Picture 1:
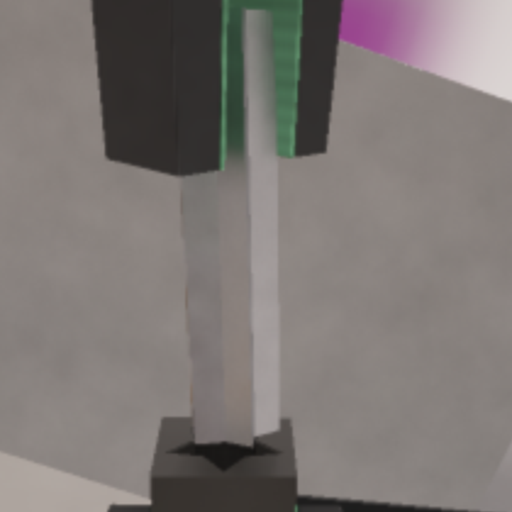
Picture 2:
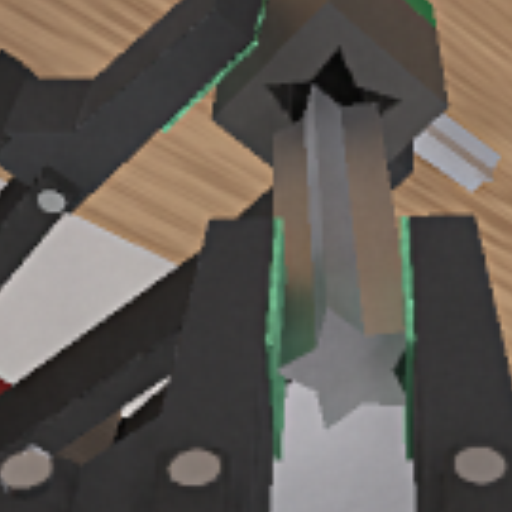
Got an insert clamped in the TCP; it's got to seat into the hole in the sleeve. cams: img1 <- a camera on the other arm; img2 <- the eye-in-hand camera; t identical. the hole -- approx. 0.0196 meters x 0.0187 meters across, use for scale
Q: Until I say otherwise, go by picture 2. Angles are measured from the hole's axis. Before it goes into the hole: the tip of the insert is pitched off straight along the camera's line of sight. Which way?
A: Away from the lens

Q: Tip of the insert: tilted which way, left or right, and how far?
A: 2° to the left

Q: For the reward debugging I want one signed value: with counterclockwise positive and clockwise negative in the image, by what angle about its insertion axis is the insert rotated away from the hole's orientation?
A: 24°

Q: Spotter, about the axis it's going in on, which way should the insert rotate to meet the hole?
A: Clockwise

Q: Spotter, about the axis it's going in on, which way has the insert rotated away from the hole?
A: Counterclockwise

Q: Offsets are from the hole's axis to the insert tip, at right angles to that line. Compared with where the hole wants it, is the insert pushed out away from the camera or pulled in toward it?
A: Pushed out

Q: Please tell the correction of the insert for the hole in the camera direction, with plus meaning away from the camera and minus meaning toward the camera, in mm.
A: -1.8 mm
